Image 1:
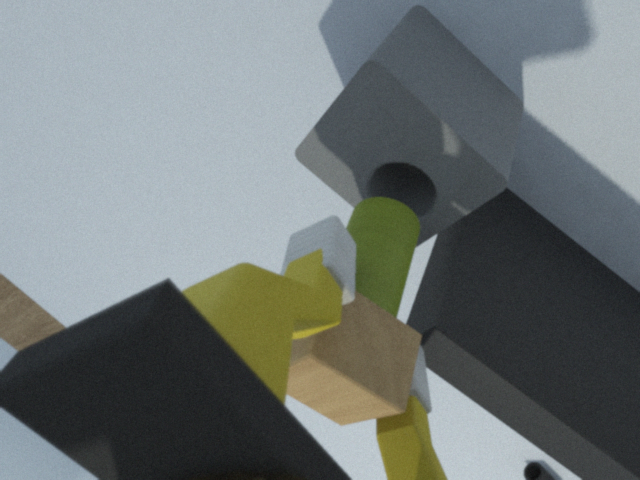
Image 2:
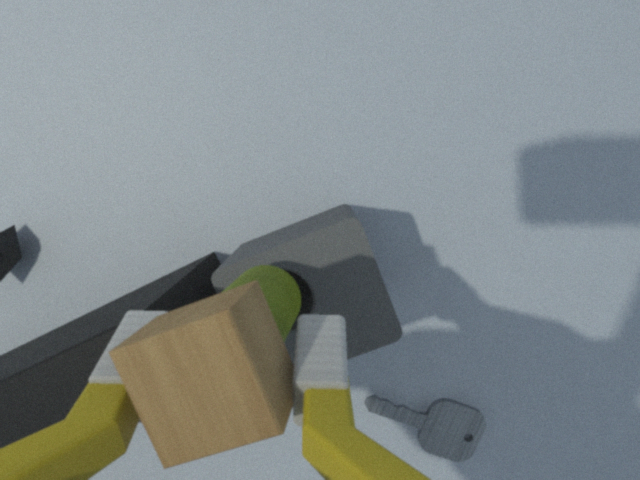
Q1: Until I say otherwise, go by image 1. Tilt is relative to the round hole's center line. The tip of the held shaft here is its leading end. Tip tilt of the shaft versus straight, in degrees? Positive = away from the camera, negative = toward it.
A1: -4°
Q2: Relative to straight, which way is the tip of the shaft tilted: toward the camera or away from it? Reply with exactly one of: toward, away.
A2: toward
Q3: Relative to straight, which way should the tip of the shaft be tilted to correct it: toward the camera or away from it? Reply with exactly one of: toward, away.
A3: away
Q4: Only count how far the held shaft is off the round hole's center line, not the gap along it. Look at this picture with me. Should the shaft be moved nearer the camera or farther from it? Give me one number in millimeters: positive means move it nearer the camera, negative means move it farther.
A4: +5 mm
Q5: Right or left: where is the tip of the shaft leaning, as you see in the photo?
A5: left
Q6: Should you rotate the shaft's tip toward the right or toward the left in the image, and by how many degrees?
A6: Toward the right, 5°
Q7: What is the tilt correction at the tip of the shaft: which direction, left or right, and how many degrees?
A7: Right, 5°
